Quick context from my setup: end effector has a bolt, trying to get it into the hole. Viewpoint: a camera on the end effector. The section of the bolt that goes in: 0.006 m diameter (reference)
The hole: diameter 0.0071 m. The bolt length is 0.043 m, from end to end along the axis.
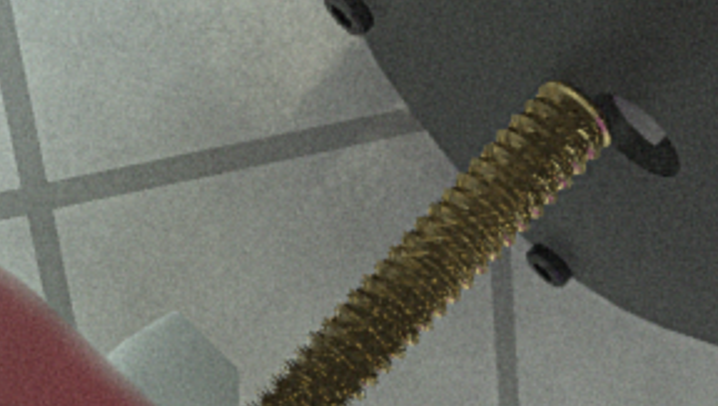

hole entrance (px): [635, 135]
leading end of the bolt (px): [580, 110]
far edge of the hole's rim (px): [619, 150]
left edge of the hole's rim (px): [594, 96]
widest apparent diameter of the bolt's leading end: 88 px
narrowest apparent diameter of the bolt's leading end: 33 px
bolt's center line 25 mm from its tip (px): [312, 391]
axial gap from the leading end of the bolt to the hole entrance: 0.2 mm
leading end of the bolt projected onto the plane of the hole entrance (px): [582, 108]
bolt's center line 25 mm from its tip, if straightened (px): [313, 392]
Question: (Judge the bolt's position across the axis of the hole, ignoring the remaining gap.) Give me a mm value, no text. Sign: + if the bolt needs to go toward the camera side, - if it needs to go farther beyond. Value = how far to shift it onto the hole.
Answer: 2.7
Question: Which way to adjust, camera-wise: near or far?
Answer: Near.
